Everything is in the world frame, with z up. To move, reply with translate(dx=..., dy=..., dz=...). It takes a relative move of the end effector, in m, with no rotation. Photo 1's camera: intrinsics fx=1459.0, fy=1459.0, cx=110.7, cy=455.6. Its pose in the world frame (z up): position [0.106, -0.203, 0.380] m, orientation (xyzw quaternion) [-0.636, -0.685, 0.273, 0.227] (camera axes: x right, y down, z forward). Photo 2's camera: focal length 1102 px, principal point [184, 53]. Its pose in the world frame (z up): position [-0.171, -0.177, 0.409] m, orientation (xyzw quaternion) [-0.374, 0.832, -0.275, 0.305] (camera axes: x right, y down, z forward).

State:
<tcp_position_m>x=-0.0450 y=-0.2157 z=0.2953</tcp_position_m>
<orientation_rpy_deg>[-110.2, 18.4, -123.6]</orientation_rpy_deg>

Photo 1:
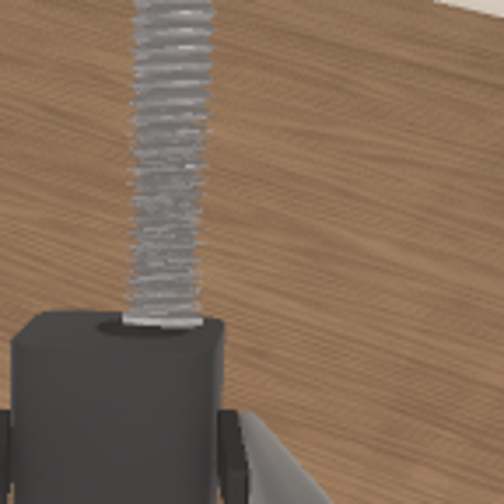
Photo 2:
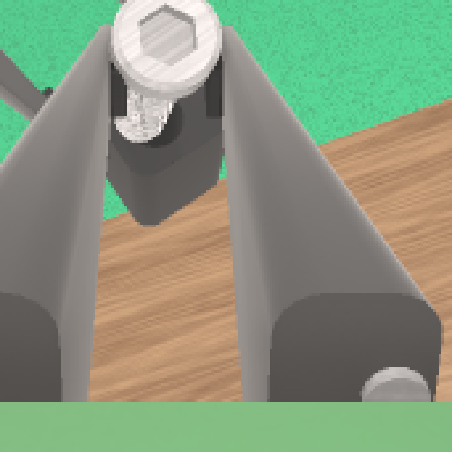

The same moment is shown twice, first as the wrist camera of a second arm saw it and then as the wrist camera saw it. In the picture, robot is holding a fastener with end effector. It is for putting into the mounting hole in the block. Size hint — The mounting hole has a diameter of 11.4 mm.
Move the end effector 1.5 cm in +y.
translate(dx=0.0000, dy=0.0150, dz=0.0000)
